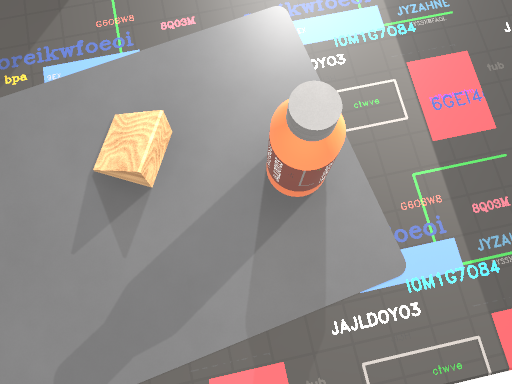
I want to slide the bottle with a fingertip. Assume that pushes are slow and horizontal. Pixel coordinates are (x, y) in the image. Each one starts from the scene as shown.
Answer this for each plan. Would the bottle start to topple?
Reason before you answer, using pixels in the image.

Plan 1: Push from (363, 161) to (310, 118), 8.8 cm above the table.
Center of mass: (303, 145)
The push is 8.8 cm up, and the edge of the base is 2.2 cm past the center of mass.
Tipping takes table friction over about 0.2, and most tables have more.
Answer: Yes.

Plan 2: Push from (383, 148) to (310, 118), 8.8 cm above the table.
Center of mass: (303, 145)
The push is 8.8 cm up, and the edge of the base is 2.2 cm past the center of mass.
Tipping takes table friction over about 0.2, and most tables have more.
Answer: Yes.
